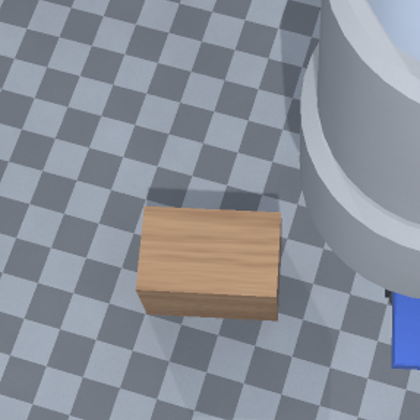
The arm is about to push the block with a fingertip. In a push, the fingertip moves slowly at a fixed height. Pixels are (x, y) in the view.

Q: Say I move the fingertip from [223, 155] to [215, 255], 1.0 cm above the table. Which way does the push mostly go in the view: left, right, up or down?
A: down

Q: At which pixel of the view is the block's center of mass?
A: [212, 264]

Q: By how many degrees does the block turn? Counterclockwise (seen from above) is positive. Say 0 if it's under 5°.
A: 0
